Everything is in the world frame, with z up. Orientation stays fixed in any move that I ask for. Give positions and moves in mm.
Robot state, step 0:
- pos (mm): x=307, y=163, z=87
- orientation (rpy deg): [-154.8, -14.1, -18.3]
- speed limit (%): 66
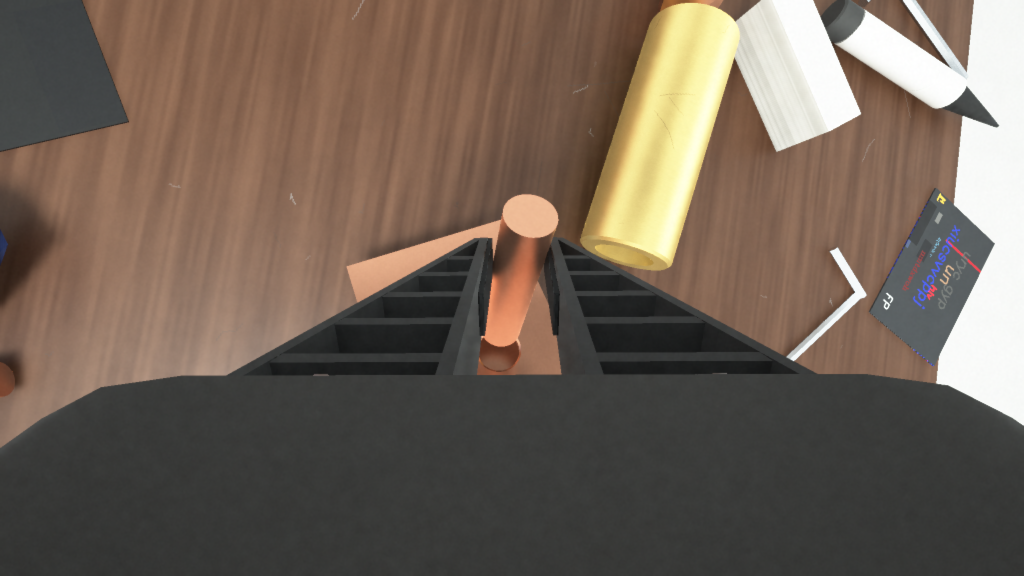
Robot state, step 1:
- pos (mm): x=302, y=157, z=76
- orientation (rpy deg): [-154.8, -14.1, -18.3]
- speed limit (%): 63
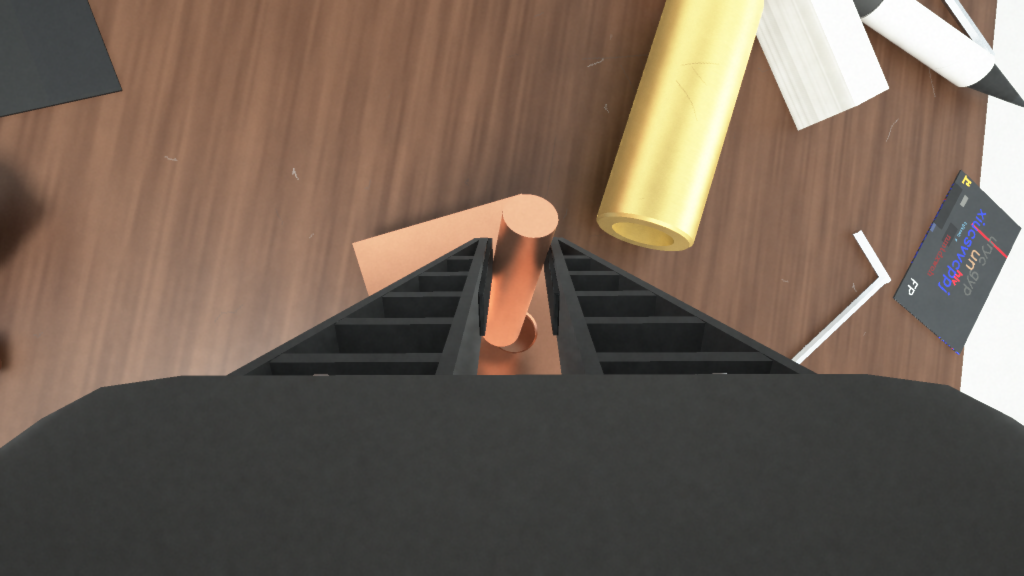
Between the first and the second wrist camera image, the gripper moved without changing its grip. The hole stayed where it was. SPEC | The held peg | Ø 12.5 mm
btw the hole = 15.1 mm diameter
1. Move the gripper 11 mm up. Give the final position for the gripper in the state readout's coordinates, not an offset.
x=302, y=157, z=87
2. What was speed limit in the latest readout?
63%
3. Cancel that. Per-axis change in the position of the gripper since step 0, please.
x=-5, y=-6, z=-11
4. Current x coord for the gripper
302 mm
